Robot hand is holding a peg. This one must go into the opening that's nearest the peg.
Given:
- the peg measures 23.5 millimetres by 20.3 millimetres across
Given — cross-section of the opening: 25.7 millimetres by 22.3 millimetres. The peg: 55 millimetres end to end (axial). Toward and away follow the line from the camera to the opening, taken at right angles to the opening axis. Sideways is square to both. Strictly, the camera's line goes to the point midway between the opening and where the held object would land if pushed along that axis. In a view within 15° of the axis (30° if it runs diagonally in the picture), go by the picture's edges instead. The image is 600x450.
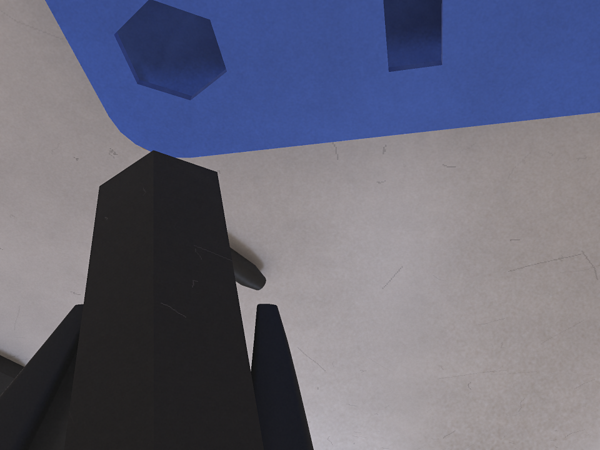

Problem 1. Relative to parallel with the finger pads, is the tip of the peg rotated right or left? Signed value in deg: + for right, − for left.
-12
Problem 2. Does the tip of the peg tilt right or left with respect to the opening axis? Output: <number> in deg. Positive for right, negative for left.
-9
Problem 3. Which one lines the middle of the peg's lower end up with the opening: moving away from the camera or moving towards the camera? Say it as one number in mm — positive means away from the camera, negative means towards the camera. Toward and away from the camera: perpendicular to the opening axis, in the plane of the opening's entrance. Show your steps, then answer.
Tip at (164, 205), opening at (171, 53)
Gap along the axis ≈ 42.0 mm
Pushed straight in, it lands at (203, 75)
Its miss has a component of 8.1 px away from the camera
Scale that way ≈ 3.64 px/mm
Offset = 8.1 / 3.64 = 2.2 mm
Final answer: -2.2
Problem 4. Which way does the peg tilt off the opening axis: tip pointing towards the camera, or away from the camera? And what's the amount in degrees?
away, 15°
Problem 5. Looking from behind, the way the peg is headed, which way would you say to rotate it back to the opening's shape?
Counterclockwise.
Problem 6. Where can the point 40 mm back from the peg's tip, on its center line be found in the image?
(170, 391)
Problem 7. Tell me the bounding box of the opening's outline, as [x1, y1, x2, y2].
[117, 1, 224, 98]
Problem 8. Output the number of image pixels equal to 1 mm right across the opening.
4.7
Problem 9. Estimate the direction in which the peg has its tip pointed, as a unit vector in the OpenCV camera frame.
[-0.21, -0.61, 0.76]
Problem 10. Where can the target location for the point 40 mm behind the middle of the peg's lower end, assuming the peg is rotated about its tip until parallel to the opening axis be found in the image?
(100, 422)
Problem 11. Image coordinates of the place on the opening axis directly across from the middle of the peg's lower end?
(122, 183)
